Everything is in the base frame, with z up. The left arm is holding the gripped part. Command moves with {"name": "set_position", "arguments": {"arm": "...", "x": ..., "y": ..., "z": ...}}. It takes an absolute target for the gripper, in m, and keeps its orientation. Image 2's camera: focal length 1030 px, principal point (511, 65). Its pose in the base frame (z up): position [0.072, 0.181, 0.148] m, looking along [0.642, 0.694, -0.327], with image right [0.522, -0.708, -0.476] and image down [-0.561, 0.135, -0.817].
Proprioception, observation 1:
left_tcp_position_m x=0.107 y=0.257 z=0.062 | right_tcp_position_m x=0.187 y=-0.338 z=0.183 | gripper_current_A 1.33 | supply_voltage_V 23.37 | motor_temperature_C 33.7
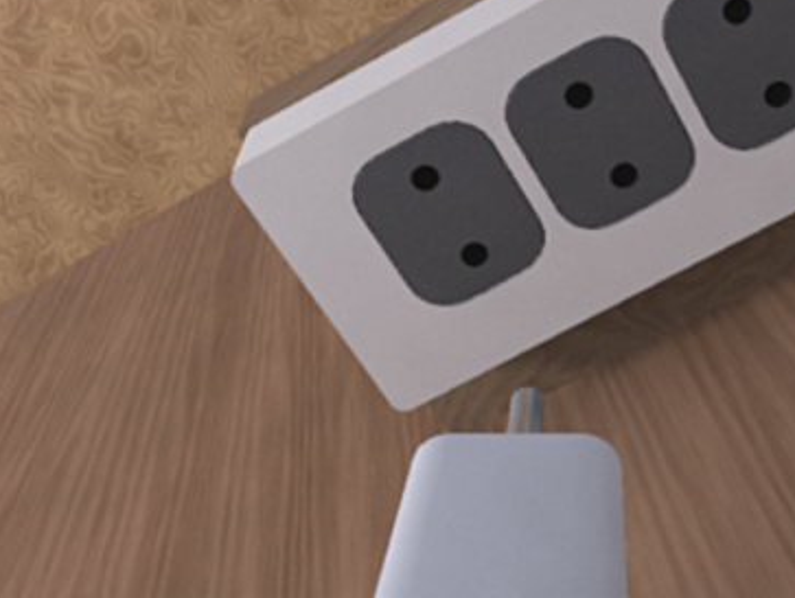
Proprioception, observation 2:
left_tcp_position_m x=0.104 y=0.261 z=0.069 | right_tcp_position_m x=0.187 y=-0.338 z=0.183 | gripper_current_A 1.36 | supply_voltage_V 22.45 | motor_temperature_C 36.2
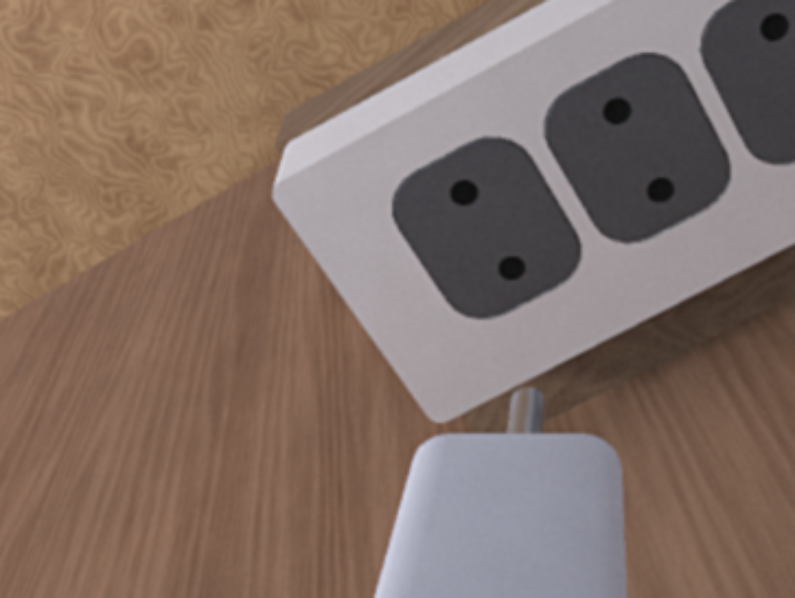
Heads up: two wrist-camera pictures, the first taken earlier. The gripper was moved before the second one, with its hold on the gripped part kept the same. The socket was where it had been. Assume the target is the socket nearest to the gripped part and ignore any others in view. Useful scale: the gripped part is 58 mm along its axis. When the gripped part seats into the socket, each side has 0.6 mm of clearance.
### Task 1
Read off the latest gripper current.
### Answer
1.36 A
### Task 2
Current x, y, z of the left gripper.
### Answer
x=0.104 y=0.261 z=0.069
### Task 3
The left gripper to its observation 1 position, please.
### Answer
{"name": "set_position", "arguments": {"arm": "left", "x": 0.107, "y": 0.257, "z": 0.062}}
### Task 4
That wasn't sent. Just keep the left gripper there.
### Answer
{"name": "set_position", "arguments": {"arm": "left", "x": 0.104, "y": 0.261, "z": 0.069}}
